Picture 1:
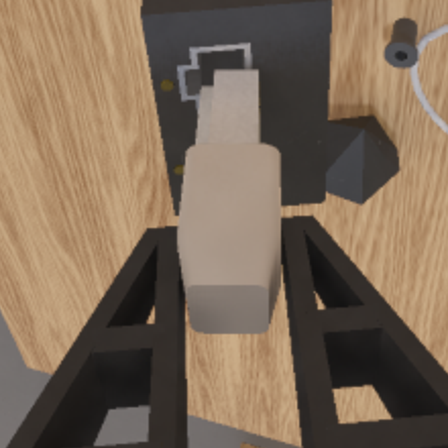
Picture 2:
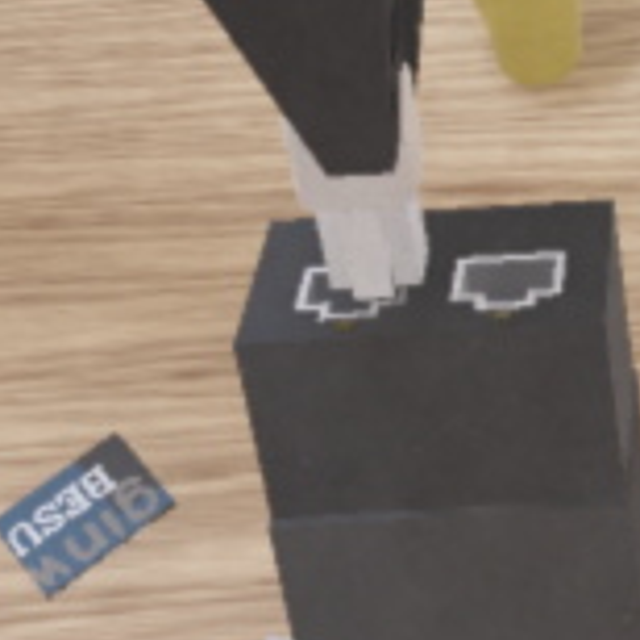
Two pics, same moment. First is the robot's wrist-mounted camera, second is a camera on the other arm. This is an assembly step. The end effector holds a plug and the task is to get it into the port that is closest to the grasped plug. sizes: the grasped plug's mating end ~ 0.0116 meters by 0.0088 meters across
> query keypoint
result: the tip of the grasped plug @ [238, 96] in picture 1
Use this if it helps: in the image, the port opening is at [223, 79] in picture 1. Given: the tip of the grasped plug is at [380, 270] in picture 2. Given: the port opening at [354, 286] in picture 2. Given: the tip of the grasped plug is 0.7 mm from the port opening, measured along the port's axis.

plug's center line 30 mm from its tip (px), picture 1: [229, 277]
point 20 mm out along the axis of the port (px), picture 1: [230, 187]
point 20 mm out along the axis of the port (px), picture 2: [330, 154]
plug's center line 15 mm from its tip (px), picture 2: [362, 179]
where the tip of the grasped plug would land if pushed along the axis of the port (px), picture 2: [381, 275]
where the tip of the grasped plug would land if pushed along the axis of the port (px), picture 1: [237, 93]
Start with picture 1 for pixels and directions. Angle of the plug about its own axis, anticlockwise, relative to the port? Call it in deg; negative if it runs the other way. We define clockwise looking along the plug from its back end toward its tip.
-1
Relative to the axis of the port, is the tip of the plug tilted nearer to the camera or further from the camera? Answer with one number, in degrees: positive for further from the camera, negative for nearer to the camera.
-1
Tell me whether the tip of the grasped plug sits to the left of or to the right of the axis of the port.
right
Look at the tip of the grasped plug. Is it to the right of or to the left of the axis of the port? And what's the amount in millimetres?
right, 2.1 mm
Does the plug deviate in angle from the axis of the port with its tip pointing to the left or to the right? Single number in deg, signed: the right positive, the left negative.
6
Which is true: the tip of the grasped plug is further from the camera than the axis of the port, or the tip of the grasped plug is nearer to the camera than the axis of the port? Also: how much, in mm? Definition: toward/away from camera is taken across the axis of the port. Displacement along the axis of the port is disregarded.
further, 3.1 mm
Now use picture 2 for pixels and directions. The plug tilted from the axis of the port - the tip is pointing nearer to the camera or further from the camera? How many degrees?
further, 6°
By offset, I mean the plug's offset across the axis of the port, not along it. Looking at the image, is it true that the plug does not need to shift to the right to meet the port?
Yes
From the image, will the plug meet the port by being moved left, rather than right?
Yes
